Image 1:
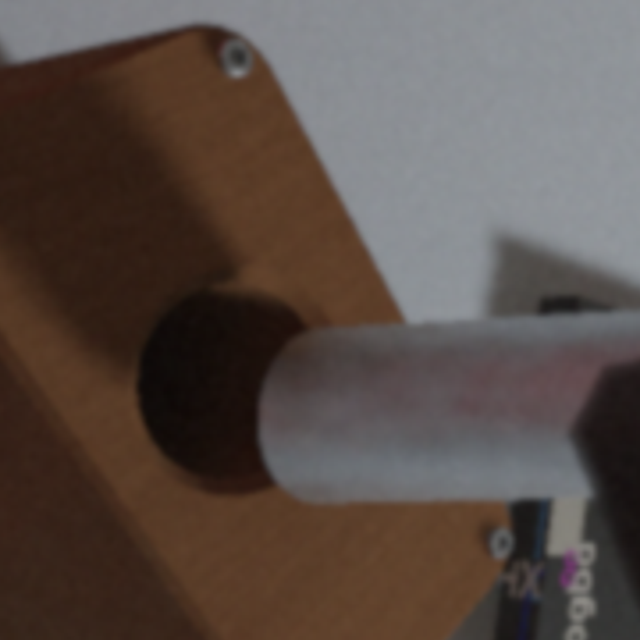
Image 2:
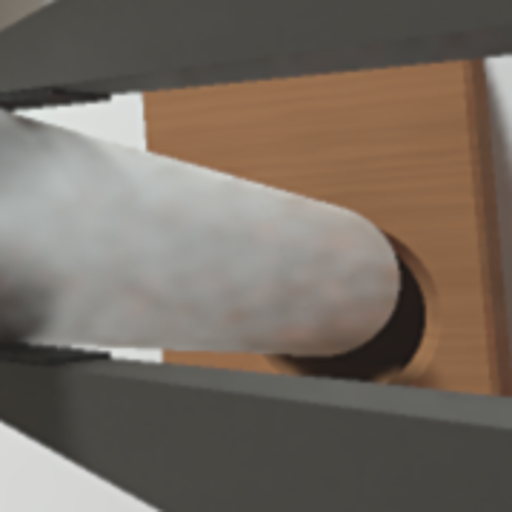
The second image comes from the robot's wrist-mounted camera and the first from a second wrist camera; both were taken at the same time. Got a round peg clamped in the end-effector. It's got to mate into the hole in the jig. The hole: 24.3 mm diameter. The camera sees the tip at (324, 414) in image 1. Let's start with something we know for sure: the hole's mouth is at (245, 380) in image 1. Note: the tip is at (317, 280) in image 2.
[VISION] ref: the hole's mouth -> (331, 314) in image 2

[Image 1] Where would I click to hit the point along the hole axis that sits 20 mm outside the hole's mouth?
(361, 376)

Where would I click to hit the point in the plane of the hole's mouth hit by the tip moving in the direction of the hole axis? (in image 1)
(267, 415)

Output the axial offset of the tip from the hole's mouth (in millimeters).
10.2 mm

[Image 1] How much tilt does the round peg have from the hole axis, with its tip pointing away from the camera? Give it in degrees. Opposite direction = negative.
-12

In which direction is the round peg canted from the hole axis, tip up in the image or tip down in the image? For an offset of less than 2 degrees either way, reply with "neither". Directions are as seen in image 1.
neither

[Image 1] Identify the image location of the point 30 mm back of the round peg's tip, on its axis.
(547, 405)

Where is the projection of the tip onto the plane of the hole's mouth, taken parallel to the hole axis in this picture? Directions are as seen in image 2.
(328, 277)

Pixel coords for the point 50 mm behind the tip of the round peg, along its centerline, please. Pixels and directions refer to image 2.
(153, 253)

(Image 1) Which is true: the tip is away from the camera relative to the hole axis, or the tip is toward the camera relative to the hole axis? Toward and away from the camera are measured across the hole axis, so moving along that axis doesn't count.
Away

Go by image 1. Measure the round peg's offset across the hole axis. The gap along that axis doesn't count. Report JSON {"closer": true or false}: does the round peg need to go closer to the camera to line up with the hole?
{"closer": true}
